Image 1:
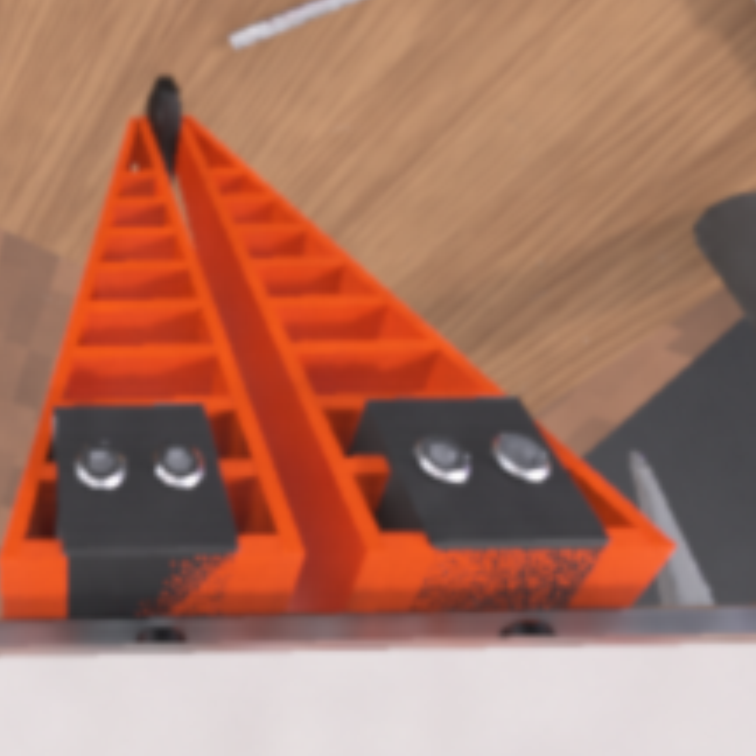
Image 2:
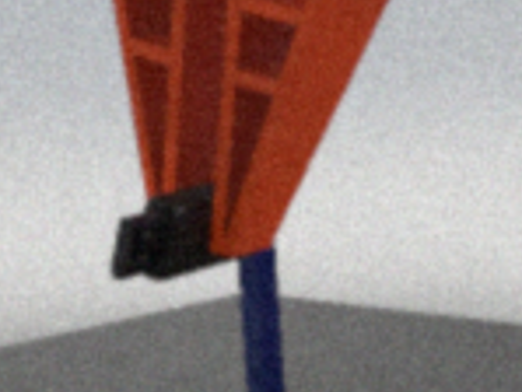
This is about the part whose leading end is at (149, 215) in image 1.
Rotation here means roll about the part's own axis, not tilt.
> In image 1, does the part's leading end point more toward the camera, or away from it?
away
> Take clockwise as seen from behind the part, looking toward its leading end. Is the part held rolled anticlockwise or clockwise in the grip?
anticlockwise
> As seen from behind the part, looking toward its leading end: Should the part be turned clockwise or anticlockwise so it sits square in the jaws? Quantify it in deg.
clockwise, 6°
